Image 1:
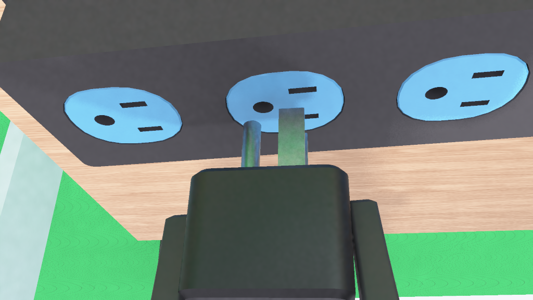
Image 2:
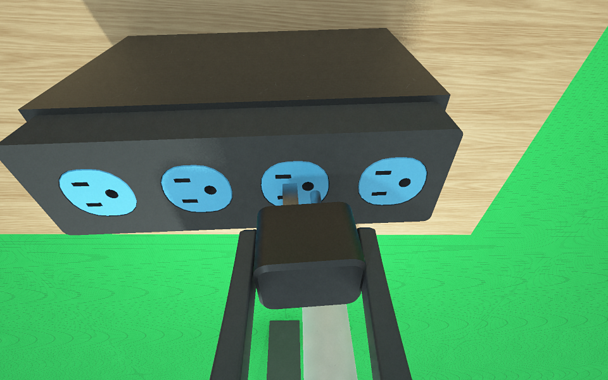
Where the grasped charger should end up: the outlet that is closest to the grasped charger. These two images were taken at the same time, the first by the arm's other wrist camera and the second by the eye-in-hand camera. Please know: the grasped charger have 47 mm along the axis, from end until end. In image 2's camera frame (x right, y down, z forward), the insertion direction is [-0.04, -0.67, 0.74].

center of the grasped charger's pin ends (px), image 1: (274, 122)
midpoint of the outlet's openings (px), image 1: (285, 105)
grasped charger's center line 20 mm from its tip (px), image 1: (272, 193)
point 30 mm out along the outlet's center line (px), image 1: (288, 211)
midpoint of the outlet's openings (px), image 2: (295, 186)
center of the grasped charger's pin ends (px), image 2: (301, 194)
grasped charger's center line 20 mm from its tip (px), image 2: (305, 228)
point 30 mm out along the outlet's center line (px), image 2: (296, 238)
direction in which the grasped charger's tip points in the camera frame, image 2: [-0.07, -0.66, 0.74]
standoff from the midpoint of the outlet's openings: 5.1 mm
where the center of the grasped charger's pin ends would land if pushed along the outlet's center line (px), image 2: (301, 186)
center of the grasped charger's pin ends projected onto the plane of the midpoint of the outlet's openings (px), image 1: (274, 106)
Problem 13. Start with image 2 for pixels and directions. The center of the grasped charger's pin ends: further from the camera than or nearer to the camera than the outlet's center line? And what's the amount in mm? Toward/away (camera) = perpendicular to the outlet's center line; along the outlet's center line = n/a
0.0 mm
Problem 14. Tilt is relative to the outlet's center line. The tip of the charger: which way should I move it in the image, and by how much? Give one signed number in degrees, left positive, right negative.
-1.9°
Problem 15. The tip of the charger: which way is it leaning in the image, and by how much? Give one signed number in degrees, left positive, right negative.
1.9°
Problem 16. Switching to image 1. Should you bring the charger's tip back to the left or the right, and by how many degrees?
The left, 1.9°
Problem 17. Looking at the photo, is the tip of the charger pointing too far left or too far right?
It's pointing too far right.
